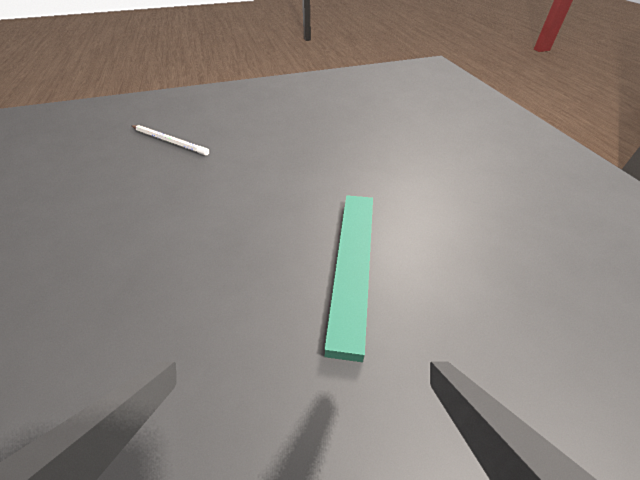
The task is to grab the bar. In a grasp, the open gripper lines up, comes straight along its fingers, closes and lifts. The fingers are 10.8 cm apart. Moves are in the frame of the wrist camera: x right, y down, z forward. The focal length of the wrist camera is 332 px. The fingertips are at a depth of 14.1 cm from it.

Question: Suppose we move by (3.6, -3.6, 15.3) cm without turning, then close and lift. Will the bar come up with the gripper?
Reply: Yes.

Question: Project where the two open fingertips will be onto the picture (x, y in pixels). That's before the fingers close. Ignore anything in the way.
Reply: (291, 263) and (413, 263)

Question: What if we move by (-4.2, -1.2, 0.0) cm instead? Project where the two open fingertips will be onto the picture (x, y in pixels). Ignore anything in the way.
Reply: (76, 345) and (330, 344)

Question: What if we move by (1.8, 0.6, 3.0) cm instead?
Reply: (237, 361) and (446, 361)

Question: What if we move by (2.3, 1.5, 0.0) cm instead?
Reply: (230, 408) and (484, 408)

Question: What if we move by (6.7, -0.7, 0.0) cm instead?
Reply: (332, 356) and (586, 356)
